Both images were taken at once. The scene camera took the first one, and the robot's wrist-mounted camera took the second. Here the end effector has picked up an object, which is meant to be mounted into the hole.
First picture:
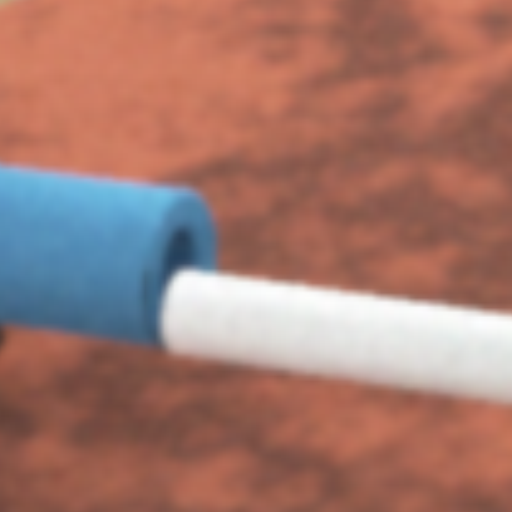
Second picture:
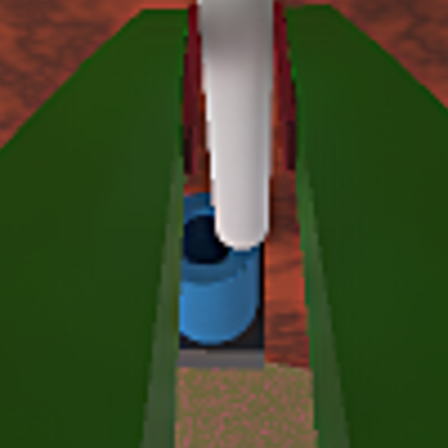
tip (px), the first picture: (181,312)
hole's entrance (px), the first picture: (182,270)
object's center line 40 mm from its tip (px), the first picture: (501,359)
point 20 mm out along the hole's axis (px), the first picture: (338,292)
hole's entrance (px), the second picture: (205,237)
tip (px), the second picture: (241,224)
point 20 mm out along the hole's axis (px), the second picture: (200,189)
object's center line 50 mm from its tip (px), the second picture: (238,75)
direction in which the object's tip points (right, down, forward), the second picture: [0.02, 0.62, 0.78]
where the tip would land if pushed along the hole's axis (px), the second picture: (242,230)
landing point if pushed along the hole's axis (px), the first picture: (159,309)

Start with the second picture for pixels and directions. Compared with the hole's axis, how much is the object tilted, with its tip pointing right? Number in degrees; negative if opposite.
0

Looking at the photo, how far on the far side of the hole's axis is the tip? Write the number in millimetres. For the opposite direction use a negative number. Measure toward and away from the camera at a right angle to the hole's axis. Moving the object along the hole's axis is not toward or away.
1

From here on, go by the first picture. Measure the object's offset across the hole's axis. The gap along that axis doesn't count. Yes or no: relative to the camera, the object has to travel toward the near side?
No

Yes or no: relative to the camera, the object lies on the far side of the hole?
No

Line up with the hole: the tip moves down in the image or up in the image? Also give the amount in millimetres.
up, 5 mm

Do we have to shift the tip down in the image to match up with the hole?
no
